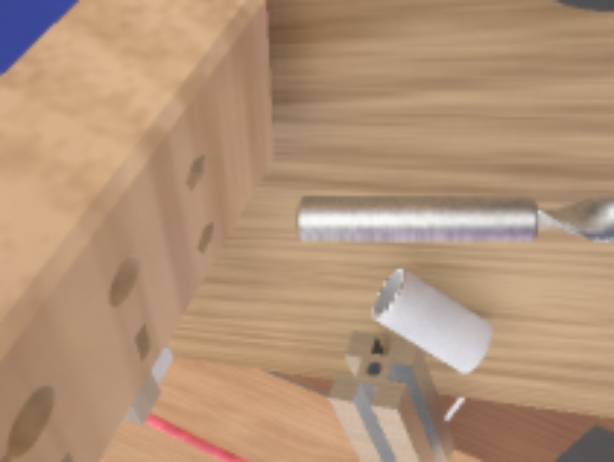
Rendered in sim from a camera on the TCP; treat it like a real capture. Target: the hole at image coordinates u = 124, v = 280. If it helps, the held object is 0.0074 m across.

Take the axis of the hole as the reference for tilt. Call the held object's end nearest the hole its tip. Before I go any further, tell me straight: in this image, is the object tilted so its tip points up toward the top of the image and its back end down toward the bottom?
No
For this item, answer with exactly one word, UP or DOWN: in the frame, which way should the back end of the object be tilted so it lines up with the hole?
DOWN
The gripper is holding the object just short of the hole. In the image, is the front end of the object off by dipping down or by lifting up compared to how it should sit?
down
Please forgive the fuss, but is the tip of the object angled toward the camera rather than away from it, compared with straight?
Yes
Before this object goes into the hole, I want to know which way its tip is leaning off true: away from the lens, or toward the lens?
Toward the lens
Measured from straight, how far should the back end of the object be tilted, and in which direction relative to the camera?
3.2°, toward the camera
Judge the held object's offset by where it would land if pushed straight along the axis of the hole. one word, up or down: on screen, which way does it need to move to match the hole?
down
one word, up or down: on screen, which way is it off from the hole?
up
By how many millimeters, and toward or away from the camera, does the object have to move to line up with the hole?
11.7 mm toward the camera.
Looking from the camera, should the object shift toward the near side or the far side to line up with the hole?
Near side
